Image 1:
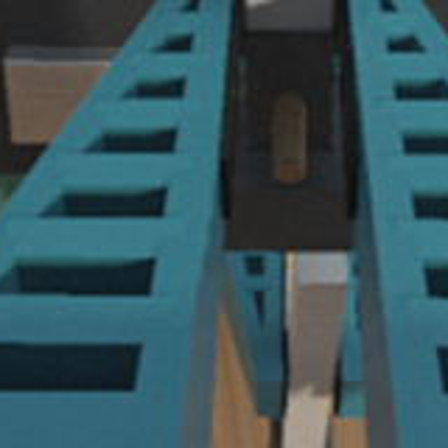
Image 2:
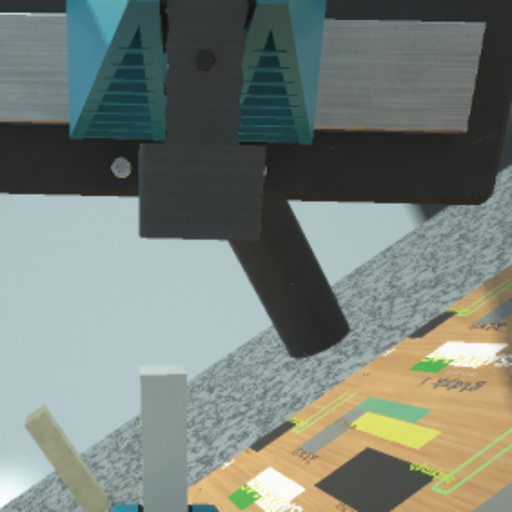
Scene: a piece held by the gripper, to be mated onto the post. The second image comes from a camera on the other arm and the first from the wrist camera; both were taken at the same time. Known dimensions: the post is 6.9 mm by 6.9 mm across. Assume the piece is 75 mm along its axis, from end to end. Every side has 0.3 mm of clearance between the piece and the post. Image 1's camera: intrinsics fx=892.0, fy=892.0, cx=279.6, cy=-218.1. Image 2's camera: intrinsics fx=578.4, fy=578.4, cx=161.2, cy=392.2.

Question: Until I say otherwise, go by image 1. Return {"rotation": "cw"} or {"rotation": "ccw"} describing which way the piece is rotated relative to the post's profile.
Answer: {"rotation": "cw"}
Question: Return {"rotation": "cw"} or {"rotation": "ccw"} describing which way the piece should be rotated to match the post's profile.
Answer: {"rotation": "ccw"}
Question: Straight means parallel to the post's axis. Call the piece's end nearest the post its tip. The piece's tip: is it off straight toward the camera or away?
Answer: Toward, by 5°.
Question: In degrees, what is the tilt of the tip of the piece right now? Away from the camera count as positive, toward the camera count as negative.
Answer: -5°
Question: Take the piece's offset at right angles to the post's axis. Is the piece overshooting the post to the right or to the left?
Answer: left
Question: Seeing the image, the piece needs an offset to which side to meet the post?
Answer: The right
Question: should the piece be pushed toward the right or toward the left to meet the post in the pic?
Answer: toward the right
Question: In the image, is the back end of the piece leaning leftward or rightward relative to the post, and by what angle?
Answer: Leftward, 3°
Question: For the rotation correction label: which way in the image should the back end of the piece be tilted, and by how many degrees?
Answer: Right, 3°
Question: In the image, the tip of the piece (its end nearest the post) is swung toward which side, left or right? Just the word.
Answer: right
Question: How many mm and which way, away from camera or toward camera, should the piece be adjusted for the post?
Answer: 2.8 mm away from the camera.
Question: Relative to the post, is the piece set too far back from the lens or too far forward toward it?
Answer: Too far forward toward the lens, 2.8 mm.
